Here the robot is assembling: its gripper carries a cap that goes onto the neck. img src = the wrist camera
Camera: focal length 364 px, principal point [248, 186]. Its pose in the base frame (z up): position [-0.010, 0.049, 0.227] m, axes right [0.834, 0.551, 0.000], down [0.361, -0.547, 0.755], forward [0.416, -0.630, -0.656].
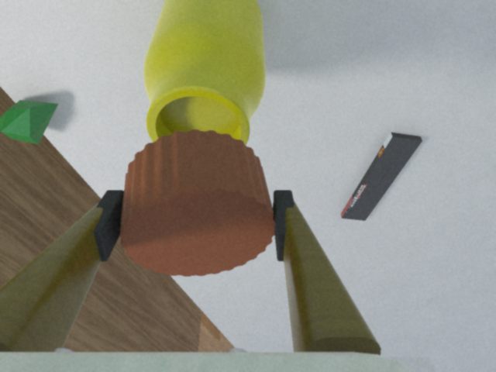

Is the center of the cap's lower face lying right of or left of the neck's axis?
Right
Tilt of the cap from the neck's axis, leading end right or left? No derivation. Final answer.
Left
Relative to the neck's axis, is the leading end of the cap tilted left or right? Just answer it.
Left
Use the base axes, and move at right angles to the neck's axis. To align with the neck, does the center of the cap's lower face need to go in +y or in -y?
-y
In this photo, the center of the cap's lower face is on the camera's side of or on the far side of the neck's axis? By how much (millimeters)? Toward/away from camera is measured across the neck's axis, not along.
Camera's side, 2.3 mm
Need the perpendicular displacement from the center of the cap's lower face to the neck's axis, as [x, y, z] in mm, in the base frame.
[-1.0, -2.9, 0.0]
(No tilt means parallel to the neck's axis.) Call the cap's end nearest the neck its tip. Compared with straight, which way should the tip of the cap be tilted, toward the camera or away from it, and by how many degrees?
Toward the camera, 2°
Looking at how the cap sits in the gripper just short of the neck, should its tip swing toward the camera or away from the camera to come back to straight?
Its tip should swing 2° toward the camera.
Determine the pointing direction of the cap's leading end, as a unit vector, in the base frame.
[-0.13, -0.09, -0.99]
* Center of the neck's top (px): [198, 131]
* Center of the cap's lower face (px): [196, 182]
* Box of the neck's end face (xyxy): [148, 89, 247, 166]
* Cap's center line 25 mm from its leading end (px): [200, 230]
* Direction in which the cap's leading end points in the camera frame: [-0.15, -0.75, 0.65]
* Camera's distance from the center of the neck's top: 18.2 cm
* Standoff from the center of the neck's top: 34.6 mm
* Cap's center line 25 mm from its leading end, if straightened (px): [190, 231]
